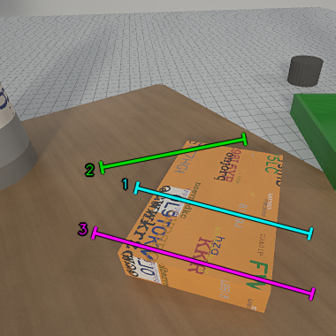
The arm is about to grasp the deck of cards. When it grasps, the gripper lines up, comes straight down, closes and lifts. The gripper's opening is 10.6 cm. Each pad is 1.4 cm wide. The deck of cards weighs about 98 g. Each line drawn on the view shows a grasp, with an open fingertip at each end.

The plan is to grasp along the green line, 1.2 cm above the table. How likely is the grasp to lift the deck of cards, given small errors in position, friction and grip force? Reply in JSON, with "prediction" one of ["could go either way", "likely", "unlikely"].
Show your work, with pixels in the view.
Open fingertips: (101, 167) and (244, 139)
Way in: clear.
The fingers overlap it by 0.7 cm from their tips.
They meet a corner or a slope.
That's too steep for friction to hold.
Answer: {"prediction": "unlikely"}
